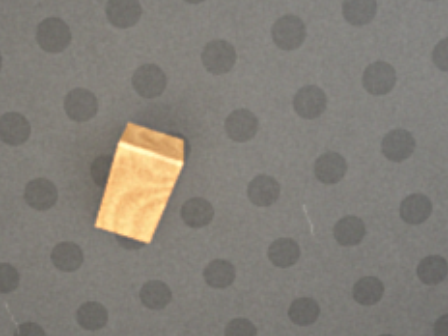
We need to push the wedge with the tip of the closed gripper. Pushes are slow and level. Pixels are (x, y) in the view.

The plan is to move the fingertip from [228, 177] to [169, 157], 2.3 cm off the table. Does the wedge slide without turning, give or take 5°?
No.

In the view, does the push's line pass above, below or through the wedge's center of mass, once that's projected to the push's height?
Above it

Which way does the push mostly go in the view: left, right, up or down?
left
